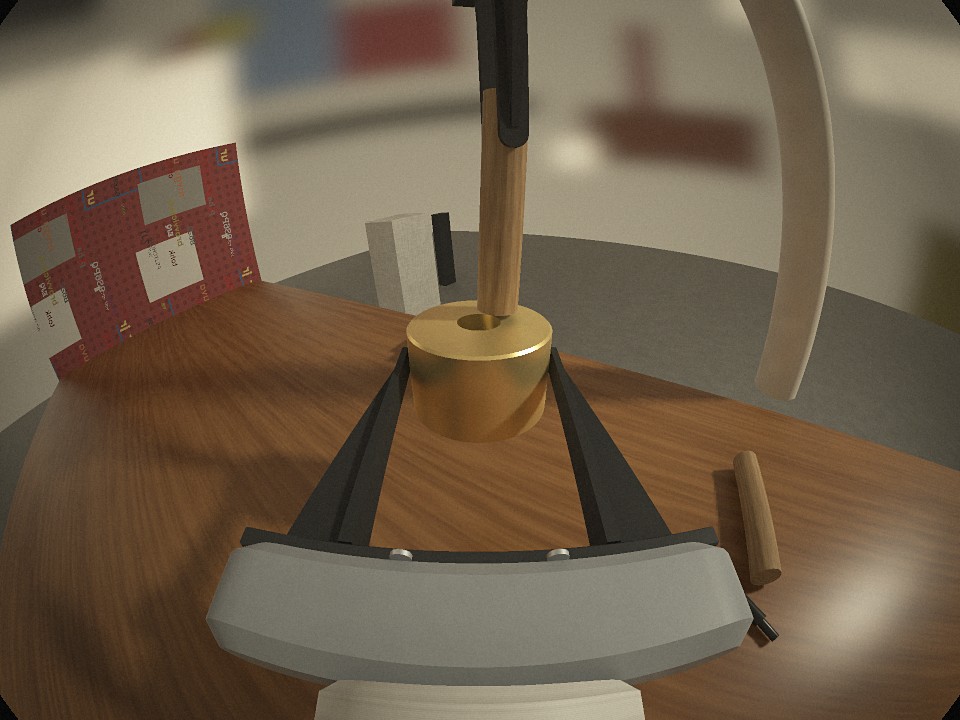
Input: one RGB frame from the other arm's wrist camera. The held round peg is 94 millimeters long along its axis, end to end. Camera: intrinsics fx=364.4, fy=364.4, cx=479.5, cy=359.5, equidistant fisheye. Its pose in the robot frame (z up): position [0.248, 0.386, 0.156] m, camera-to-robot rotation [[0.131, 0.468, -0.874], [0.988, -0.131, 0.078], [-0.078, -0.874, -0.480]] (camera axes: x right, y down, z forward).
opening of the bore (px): (478, 321)
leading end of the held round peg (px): (497, 308)
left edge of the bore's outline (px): (457, 321)
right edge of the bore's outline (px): (500, 322)
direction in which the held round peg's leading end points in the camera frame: [-0.03, 0.87, 0.50]
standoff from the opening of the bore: 0.0031 m
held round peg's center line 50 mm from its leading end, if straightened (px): (499, 195)
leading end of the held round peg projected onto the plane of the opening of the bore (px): (497, 314)
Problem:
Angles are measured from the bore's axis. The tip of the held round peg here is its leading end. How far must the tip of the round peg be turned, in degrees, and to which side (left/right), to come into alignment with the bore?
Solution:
2 degrees, right
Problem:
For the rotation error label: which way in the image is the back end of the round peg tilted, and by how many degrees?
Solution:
Right, 2°
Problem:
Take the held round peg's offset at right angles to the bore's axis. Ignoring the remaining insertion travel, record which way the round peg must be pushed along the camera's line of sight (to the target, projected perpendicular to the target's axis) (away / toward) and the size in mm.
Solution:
Toward, 9.1 mm
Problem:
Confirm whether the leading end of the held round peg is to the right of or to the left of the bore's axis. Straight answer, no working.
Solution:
right
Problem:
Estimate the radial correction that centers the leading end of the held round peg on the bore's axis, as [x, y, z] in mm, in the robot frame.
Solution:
[7.7, -9.4, 0.7]
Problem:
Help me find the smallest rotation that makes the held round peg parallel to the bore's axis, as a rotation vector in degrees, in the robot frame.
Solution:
[1, -1, 0]
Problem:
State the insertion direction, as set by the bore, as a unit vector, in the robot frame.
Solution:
[-0.01, -0.08, -1.00]
